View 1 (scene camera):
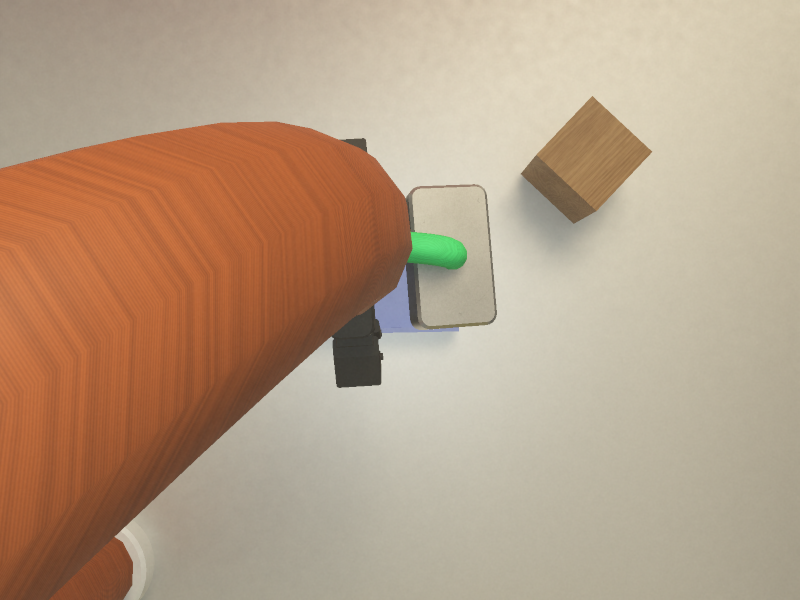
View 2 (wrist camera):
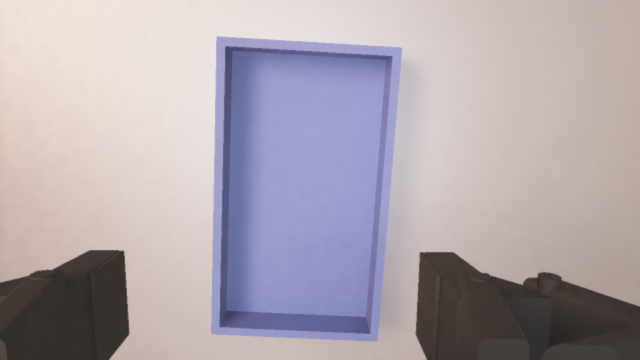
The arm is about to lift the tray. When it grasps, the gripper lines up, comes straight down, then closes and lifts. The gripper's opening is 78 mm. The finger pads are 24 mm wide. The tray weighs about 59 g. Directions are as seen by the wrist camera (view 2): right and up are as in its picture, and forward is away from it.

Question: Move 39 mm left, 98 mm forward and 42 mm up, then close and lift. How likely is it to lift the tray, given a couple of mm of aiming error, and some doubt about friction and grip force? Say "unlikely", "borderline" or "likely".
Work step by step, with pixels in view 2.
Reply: Open fingertips: [134, 156] and [294, 157]
Their height above the table: 7 mm
Way in: clear.
The fingers overlap it by 14 mm from their tips.
Width at the pads: 4 mm
Once gripped, the pads press on it head-on.
Weight: about 59 g
Center of mass: [302, 192], 42 mm horizontally from the middle of where it's gripped
The pads can hold that.
Answer: likely
